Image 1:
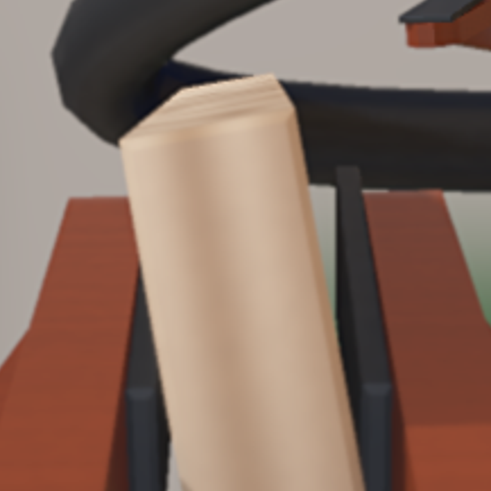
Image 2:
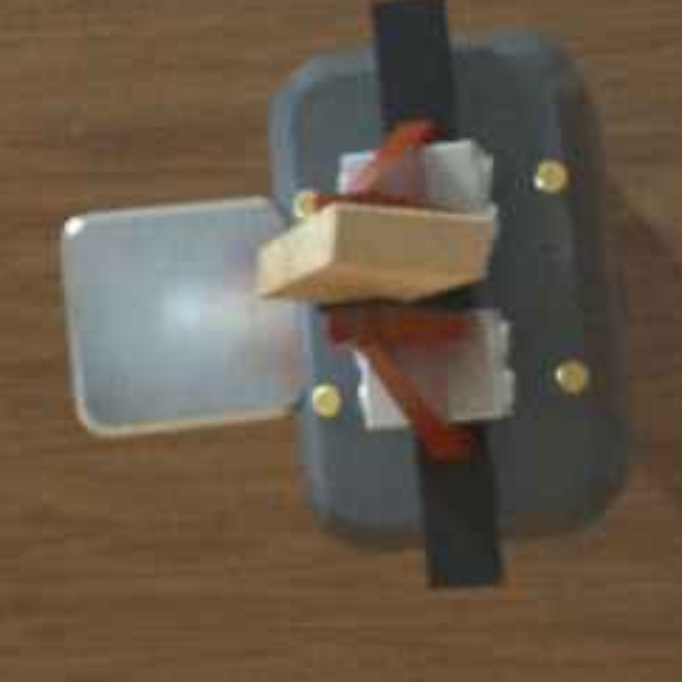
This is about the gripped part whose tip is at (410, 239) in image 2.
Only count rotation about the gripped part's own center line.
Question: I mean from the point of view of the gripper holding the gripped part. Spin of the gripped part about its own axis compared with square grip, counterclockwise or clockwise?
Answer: counterclockwise
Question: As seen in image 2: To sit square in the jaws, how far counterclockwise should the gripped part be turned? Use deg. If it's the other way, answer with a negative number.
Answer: 10
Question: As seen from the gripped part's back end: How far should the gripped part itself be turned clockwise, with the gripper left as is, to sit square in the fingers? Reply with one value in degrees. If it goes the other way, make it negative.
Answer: 10
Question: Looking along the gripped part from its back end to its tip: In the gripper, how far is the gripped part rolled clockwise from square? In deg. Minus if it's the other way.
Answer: -10
